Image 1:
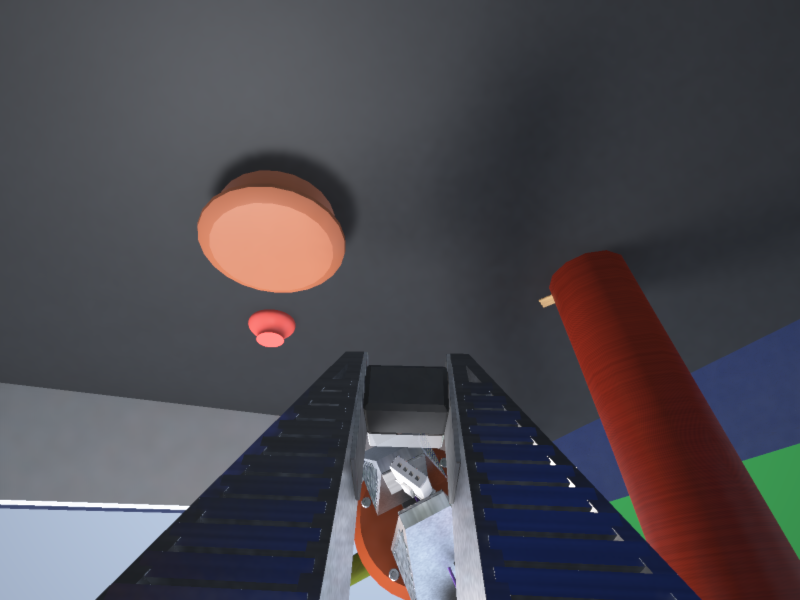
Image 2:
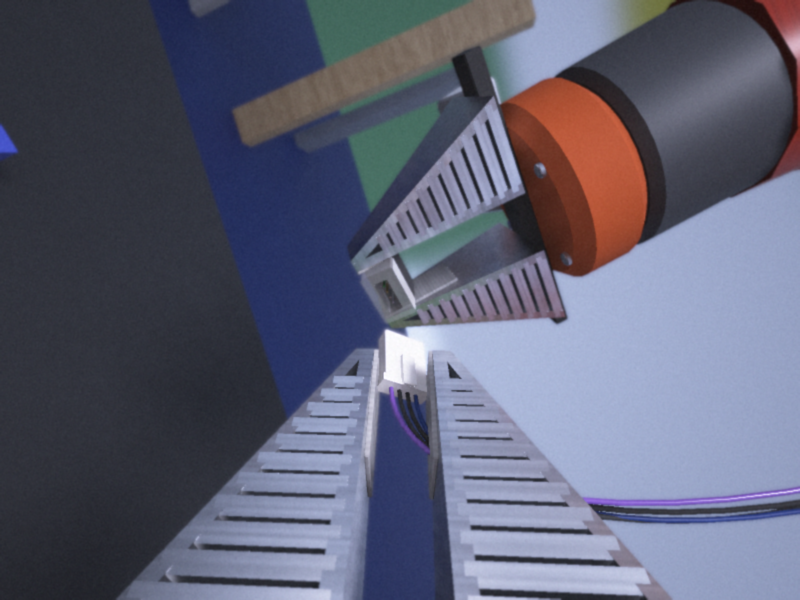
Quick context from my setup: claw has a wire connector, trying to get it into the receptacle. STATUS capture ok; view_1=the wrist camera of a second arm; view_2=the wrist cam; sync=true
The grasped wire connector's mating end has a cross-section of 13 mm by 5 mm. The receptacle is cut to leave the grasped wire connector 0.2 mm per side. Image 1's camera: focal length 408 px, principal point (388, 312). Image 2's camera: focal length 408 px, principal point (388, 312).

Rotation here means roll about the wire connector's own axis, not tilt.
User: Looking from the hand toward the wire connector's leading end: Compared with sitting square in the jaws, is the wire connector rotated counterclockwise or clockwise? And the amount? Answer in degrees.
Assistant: 28° clockwise
